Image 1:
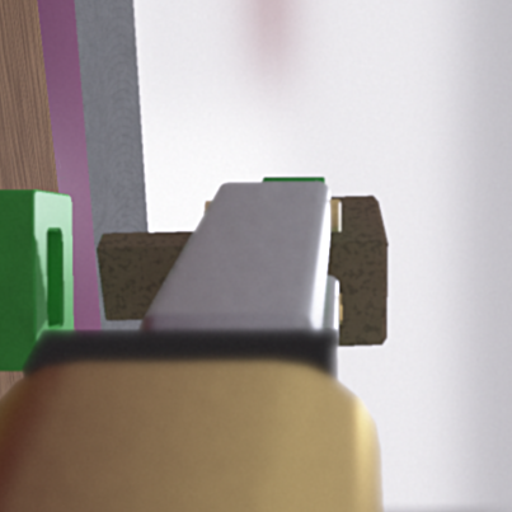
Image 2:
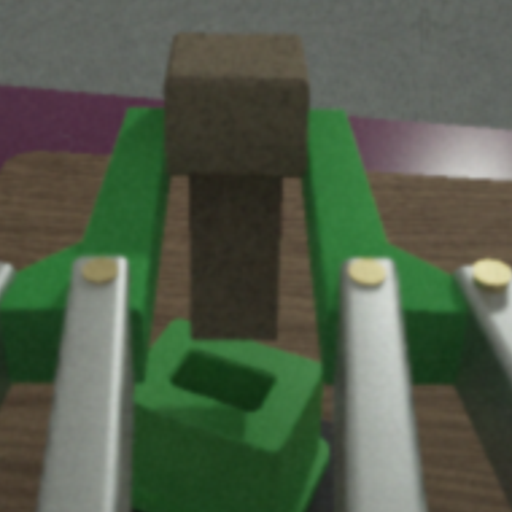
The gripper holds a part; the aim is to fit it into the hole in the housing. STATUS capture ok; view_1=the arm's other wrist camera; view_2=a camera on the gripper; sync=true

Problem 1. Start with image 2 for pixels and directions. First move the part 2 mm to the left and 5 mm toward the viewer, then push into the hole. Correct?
No. Tilt the part's rear end 4° toward the viewer, pivoting on its leading end. Roll it 24° clockwise, as seen from its rear end. Then make that move, and push it straight in.
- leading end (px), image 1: (103, 277)
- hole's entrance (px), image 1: (55, 278)
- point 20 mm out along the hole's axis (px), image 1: (161, 278)
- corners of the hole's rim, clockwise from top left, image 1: (46, 230), (62, 231), (63, 324), (48, 328)
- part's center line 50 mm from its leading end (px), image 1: (362, 269)
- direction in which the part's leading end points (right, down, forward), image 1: [-1.00, 0.03, -0.06]
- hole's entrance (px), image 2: (222, 379)
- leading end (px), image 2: (234, 329)
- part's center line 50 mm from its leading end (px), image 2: (237, 77)
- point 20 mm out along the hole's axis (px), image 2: (222, 293)
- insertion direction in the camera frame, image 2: [-0.02, 0.88, 0.48]
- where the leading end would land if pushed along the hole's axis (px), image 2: (233, 361)
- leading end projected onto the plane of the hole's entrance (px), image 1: (63, 277)
